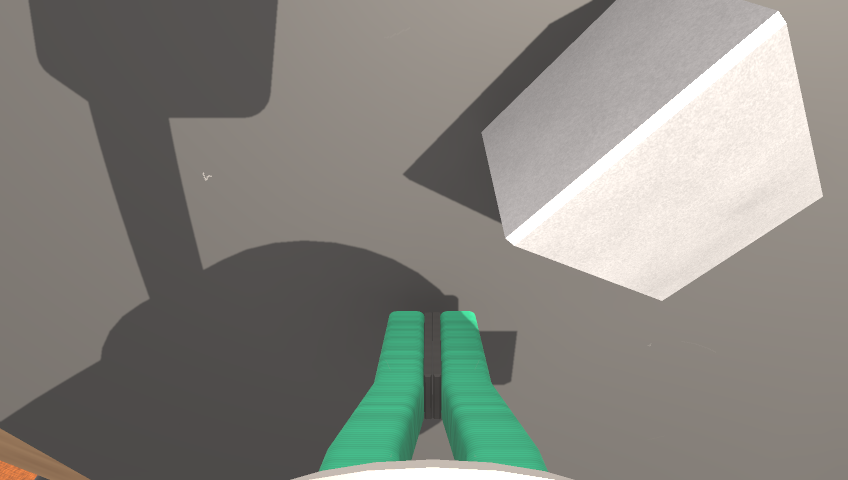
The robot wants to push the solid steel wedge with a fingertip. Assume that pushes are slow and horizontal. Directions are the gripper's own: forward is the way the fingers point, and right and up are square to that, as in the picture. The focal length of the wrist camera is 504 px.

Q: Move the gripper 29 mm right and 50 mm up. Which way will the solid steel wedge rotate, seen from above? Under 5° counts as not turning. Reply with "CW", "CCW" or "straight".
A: CW

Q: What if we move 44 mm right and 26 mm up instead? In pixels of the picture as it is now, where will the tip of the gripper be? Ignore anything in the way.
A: (619, 250)

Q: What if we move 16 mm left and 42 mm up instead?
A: (357, 194)

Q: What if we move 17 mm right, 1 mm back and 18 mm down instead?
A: (492, 384)

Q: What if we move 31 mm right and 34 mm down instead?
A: (536, 415)
